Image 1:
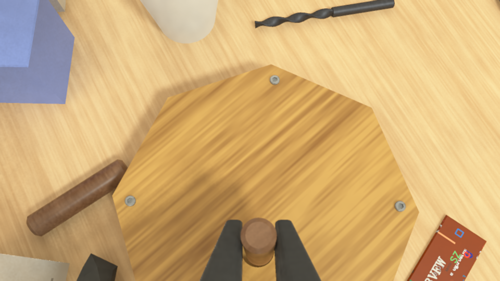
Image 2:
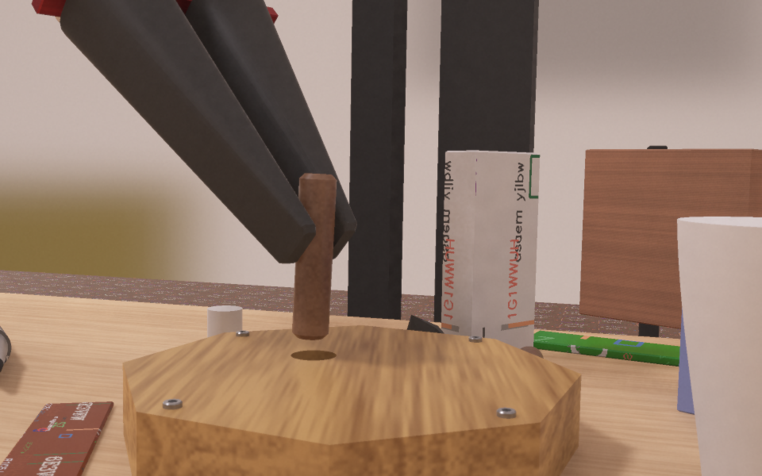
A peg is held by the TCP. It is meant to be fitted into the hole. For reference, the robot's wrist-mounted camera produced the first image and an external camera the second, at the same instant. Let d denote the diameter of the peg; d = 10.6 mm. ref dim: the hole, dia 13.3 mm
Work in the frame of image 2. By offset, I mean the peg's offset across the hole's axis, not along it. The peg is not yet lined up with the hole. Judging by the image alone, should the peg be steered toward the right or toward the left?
Toward the right
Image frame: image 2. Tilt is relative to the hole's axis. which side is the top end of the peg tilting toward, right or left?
right
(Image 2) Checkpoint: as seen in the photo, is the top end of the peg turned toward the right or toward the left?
right
